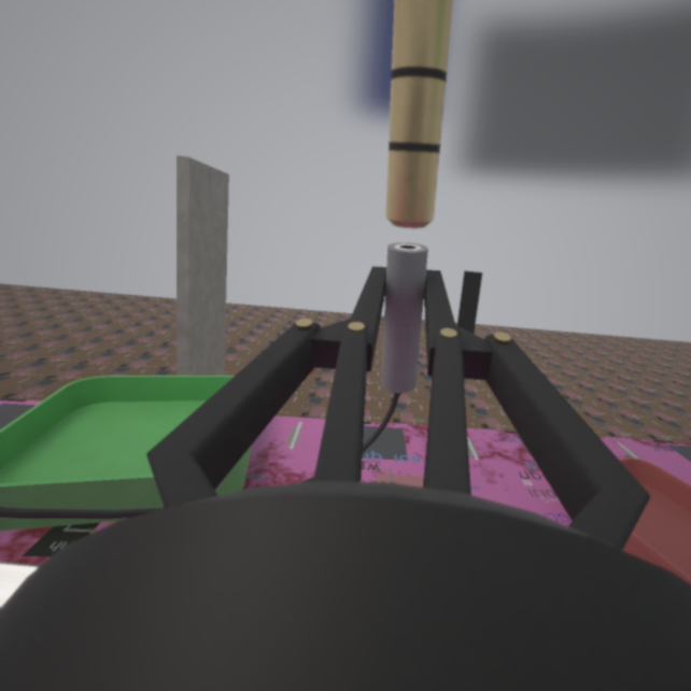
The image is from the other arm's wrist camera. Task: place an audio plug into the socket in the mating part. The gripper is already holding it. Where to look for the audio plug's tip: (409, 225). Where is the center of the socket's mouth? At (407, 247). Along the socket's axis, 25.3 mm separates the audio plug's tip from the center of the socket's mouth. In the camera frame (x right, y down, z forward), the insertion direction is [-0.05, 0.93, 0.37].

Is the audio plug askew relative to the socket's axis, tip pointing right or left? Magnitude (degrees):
0 deg
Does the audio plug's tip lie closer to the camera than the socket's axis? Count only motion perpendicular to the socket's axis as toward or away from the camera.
yes
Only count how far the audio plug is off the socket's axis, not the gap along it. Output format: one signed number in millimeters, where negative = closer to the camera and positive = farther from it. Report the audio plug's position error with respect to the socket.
-95.4
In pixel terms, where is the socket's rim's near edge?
(407, 249)
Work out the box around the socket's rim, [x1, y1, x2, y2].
[399, 245, 416, 249]
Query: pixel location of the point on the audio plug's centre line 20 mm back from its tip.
(420, 46)
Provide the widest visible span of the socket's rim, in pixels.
17 px
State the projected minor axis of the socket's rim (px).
4 px
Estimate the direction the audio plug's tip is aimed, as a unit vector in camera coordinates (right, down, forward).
[-0.05, 0.93, 0.37]
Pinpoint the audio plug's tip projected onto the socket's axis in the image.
(412, 180)
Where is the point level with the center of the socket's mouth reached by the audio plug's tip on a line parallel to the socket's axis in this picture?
(398, 386)
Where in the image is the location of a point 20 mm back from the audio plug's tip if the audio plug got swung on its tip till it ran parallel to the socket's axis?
(421, 46)
